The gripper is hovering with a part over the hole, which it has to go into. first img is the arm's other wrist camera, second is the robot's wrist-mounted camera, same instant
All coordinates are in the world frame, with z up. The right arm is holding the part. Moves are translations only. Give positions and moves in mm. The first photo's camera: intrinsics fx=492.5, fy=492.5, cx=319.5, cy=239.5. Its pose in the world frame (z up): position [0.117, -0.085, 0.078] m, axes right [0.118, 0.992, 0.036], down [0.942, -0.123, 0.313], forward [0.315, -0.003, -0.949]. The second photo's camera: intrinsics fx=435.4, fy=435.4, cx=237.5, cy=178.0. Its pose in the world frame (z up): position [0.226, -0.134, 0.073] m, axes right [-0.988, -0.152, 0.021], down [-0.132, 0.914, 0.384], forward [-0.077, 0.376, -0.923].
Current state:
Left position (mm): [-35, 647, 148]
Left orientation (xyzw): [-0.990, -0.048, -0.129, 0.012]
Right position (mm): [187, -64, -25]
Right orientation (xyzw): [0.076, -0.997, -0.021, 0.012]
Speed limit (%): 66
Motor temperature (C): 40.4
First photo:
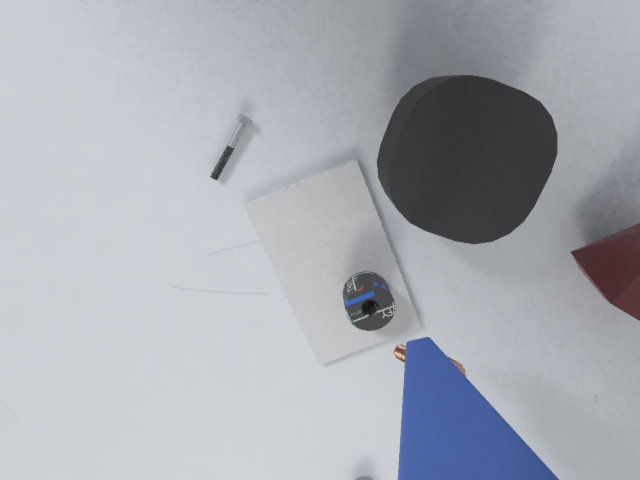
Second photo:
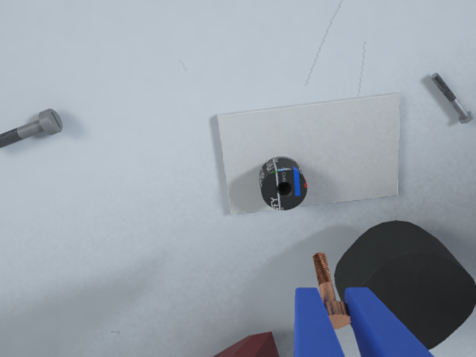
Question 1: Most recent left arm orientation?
[-0.990, -0.048, -0.129, 0.012]
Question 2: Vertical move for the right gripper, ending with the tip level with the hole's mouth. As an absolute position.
[187, -64, -64]
